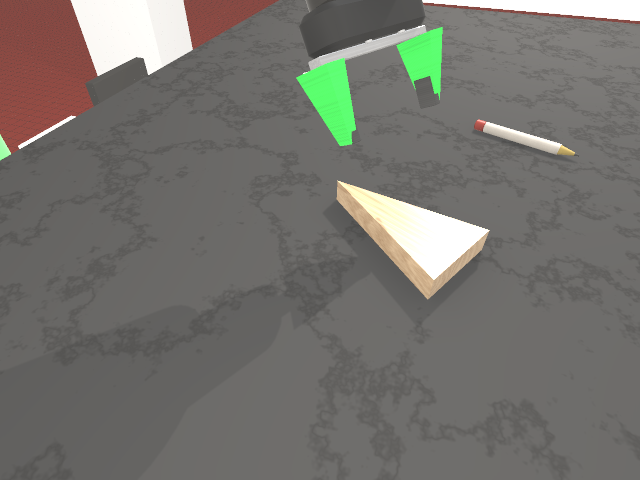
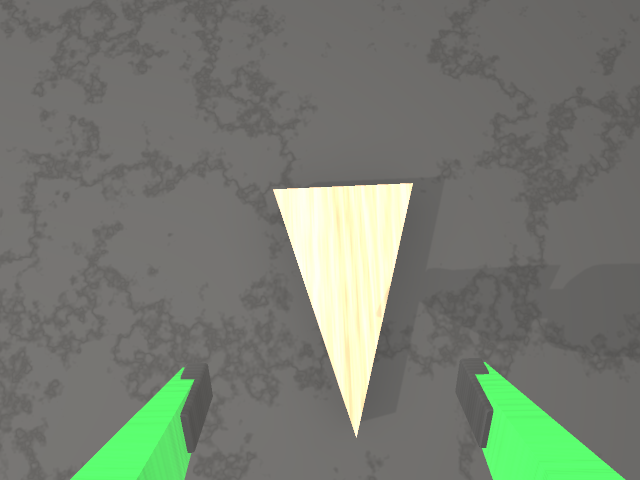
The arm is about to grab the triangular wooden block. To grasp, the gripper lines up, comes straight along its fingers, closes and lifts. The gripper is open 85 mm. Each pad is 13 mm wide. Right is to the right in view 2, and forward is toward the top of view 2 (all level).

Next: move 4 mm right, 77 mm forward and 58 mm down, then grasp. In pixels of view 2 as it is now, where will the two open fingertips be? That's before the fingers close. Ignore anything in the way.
[255, 201] and [419, 197]

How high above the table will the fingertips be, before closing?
32 mm

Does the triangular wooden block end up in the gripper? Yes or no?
No

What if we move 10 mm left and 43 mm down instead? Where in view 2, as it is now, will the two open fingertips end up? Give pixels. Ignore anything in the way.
[214, 359] and [401, 356]

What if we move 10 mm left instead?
[181, 380] and [427, 375]

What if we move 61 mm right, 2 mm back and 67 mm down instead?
[366, 355] and [532, 352]

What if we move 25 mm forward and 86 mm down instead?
[254, 300] and [403, 298]

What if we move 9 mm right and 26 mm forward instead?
[240, 303] and [480, 299]

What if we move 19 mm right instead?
[264, 380] and [510, 375]

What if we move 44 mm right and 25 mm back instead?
[338, 456] and [590, 452]
